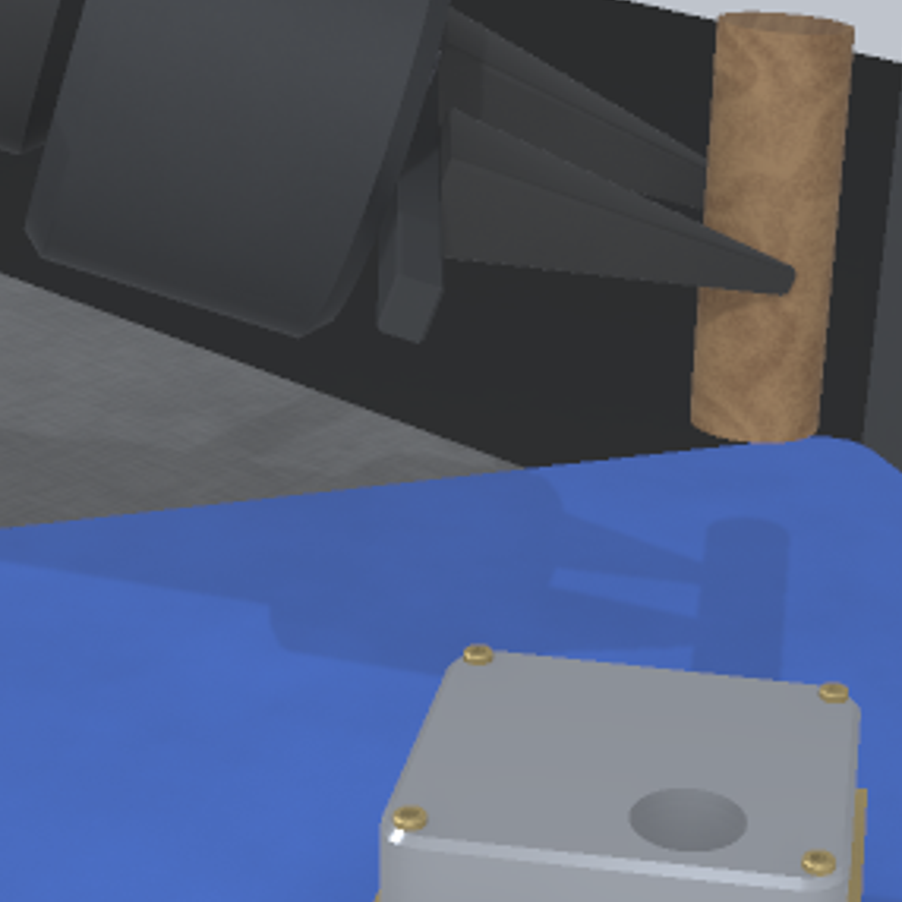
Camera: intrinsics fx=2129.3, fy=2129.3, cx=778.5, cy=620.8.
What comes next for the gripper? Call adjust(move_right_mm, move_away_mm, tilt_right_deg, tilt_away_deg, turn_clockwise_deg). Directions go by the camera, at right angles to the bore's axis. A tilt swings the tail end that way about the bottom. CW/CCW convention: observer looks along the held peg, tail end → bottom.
adjust(-5.4, 0.0, 0, -3, 0)
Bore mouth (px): (688, 819)
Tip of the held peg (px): (753, 421)
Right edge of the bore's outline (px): (747, 824)
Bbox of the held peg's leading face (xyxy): [689, 401, 817, 443]
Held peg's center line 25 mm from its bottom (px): (766, 265)
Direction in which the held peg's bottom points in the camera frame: [-0.08, 0.91, 0.40]

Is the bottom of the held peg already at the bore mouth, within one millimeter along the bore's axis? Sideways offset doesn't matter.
No
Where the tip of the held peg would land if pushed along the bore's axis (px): (719, 821)
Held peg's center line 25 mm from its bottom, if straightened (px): (766, 268)
